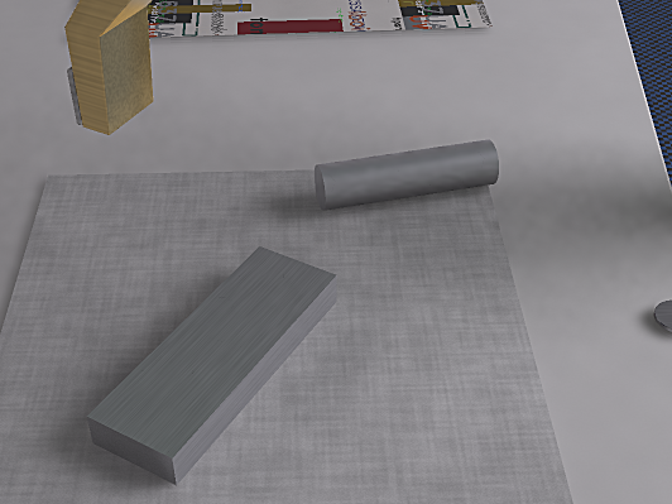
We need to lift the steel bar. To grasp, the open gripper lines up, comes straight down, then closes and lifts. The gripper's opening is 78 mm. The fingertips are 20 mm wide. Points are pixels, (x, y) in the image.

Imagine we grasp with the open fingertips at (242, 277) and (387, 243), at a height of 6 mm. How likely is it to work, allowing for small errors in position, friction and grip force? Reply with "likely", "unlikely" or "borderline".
unlikely
